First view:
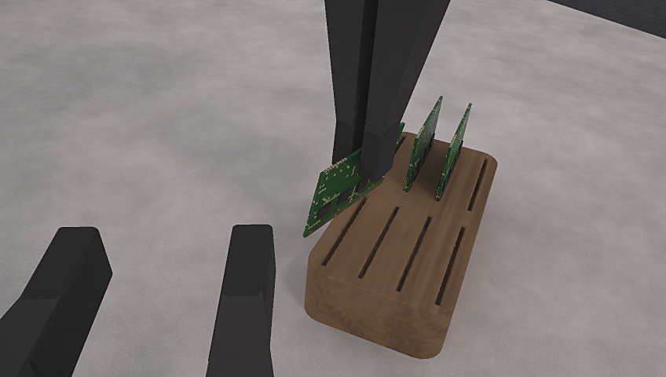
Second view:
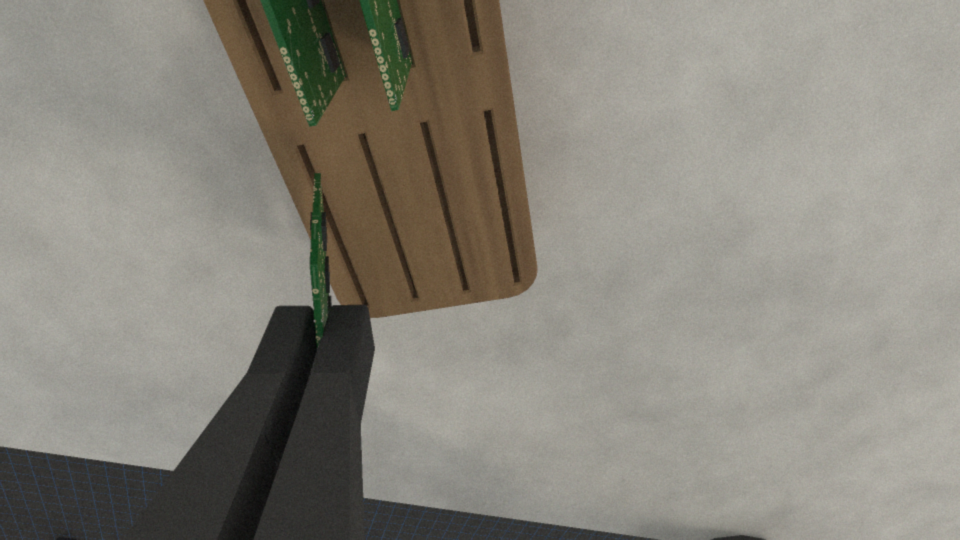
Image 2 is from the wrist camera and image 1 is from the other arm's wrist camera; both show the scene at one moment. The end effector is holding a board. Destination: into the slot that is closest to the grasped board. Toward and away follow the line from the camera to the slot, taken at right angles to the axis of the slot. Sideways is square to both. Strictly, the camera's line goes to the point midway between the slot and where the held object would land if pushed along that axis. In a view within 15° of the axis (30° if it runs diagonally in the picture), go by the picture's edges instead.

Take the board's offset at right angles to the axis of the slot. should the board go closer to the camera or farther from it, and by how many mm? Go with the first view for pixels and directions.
farther from the camera, 0.9 mm
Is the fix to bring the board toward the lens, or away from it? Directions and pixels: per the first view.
Away from the lens, 0.9 mm.
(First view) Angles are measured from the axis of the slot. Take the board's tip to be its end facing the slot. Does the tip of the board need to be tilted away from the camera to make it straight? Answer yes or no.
no
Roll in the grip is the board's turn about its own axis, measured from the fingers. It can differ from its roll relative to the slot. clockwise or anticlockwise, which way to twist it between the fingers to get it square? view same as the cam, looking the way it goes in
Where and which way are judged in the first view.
anticlockwise
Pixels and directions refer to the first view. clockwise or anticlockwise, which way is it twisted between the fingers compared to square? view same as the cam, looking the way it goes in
clockwise
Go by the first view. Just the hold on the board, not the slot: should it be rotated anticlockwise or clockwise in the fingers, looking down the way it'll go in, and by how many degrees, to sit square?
Anticlockwise, 7°
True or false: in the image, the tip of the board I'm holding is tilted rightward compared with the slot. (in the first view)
False
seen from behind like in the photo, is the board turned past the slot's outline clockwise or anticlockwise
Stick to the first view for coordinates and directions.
clockwise
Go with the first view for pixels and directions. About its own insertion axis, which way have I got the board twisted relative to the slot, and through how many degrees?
Clockwise, through 17 degrees.
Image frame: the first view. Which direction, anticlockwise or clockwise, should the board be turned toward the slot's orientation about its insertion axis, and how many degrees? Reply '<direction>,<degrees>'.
anticlockwise,17
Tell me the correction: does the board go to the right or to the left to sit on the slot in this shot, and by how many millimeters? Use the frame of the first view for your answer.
To the right, 1.9 millimeters
